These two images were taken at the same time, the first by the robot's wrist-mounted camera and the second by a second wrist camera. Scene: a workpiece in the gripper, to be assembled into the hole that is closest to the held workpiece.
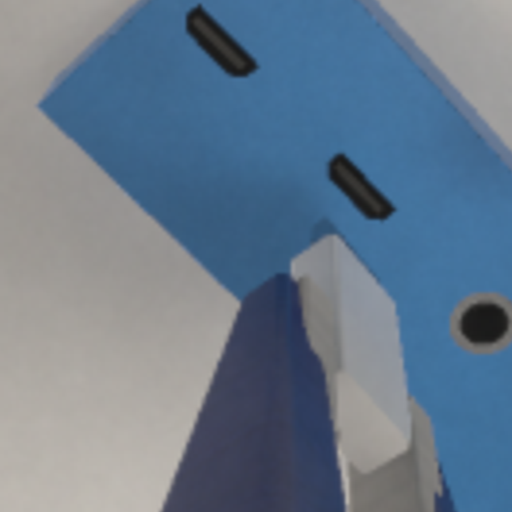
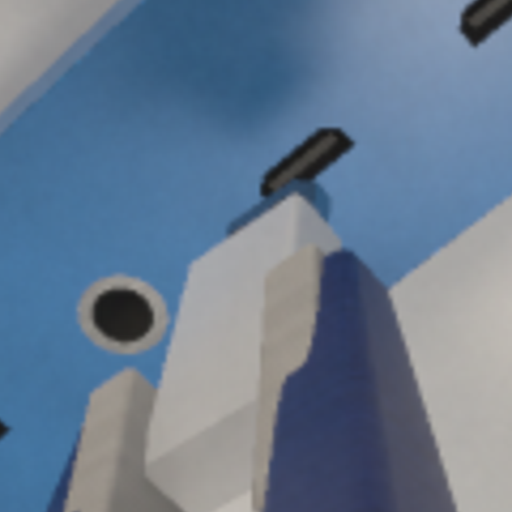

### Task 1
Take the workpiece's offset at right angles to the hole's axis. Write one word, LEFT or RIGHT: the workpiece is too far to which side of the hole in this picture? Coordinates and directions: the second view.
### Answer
LEFT
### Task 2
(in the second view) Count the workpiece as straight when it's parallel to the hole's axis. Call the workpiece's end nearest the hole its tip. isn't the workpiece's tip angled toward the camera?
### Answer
yes
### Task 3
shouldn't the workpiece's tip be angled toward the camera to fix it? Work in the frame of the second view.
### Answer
no
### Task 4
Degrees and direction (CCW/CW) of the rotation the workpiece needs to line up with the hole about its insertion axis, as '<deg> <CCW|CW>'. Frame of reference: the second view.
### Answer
4.5 CCW
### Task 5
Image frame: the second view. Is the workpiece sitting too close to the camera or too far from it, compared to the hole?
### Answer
Too close
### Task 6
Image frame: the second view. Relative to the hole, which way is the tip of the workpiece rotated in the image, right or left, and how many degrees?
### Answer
Right, 1.9 degrees
